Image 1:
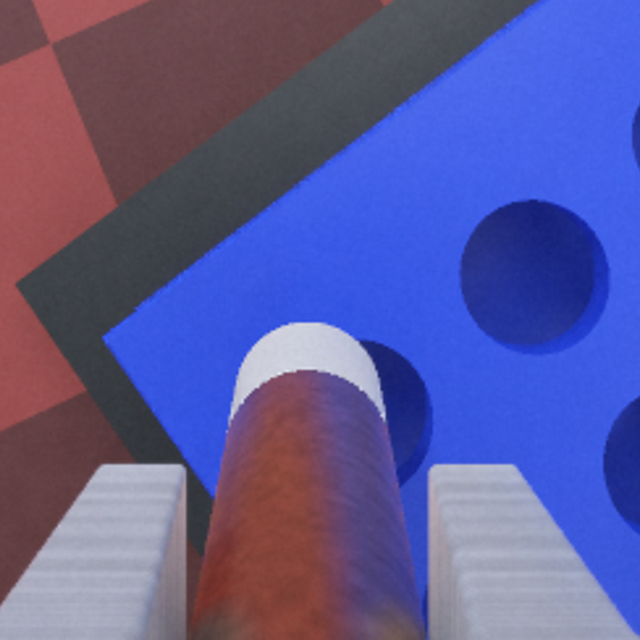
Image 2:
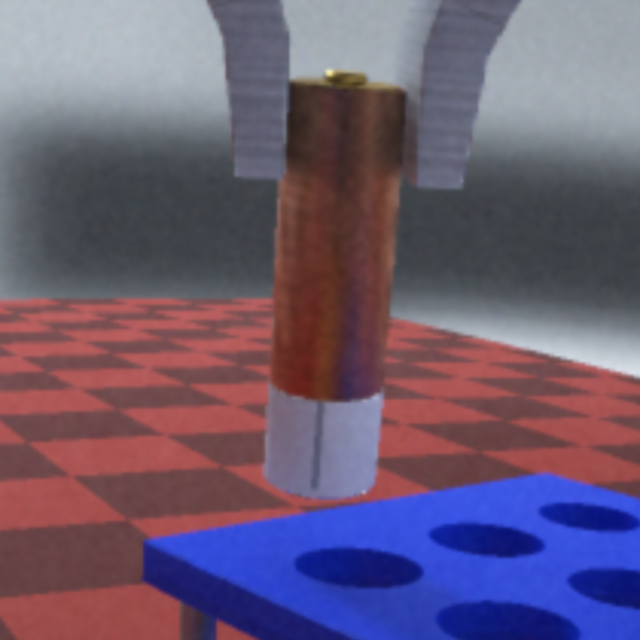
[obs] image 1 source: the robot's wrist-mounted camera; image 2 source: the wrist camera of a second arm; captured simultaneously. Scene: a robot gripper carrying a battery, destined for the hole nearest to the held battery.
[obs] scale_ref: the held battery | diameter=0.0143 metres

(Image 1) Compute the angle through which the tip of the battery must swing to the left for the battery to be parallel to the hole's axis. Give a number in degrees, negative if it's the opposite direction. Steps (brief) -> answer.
Tip at (307, 392)
30 mm back along its center line: (307, 565)
If it were straight, that would be at (310, 491)
The difference has a component of 2.7 px to the left
At about 14.5 px/mm, that's 2.7 / 14.5 = 0.2 mm
Its tail end leans asin(0.2 / 30) = 0° that way
Answer: 0
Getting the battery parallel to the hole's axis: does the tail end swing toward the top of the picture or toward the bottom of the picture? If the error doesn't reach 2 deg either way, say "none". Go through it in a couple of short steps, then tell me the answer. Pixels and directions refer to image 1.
Tip at (307, 392)
30 mm back along its center line: (307, 565)
If it were straight, that would be at (310, 491)
The difference has a component of 76.3 px toward the bottom of the picture
At about 15.56 px/mm, that's 76.3 / 15.56 = 4.9 mm
Its tail end leans asin(4.9 / 30) = 9° that way, so its tip points toward the top of the picture
Answer: up
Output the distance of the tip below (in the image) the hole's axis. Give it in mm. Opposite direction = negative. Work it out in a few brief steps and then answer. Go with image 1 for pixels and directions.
Tip at (307, 392), hole at (356, 419)
Gap along the axis ≈ 10.1 mm
Pushed straight in, it lands at (307, 371)
Its miss has a component of 47.6 px toward the top of the picture
Scale that way ≈ 9.7 px/mm
Offset = 47.6 / 9.7 = 4.9 mm
Answer: -4.9
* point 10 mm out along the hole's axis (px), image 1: (361, 445)
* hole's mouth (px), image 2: (358, 566)
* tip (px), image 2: (319, 478)
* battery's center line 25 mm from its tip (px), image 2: (332, 288)
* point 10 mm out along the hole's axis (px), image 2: (364, 490)
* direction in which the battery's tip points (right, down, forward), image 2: [-0.04, 0.90, 0.42]
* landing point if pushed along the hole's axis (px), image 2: (314, 553)
